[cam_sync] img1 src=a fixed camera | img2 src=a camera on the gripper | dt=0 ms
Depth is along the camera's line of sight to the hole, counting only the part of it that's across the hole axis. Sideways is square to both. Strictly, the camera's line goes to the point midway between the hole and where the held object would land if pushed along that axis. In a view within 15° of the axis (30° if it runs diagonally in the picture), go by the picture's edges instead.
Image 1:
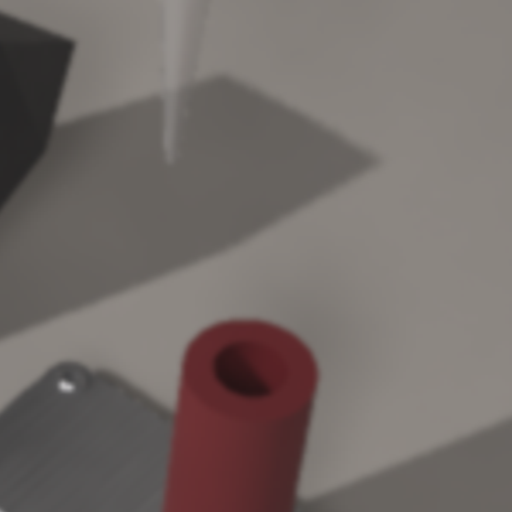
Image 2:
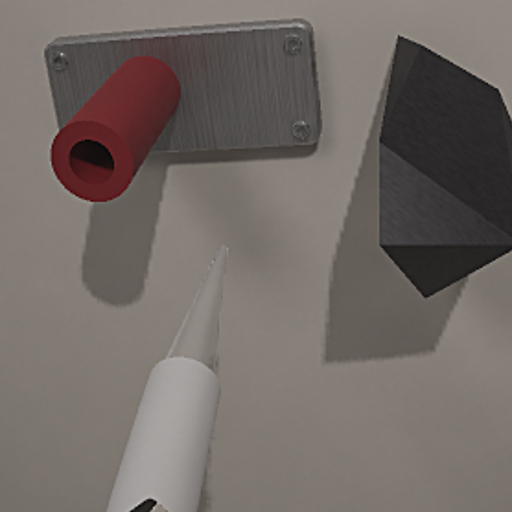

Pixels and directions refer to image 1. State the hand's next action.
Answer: Shift the grasped pipette 17 mm to the right and 33 mm toward the viewer. Then push it straight in.
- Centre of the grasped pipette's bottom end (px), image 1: (171, 160)
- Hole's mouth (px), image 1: (250, 369)
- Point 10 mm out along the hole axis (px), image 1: (257, 326)
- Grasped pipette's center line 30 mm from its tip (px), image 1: (182, 20)
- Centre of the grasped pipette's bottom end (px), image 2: (223, 248)
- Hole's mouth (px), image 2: (91, 162)
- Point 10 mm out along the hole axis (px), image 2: (78, 180)
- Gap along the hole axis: 11 mm
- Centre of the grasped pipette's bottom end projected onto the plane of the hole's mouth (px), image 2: (230, 226)
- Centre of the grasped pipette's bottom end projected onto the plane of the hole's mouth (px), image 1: (165, 206)
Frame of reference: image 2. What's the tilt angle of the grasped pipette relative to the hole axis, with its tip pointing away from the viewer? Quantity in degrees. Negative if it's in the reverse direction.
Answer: 1
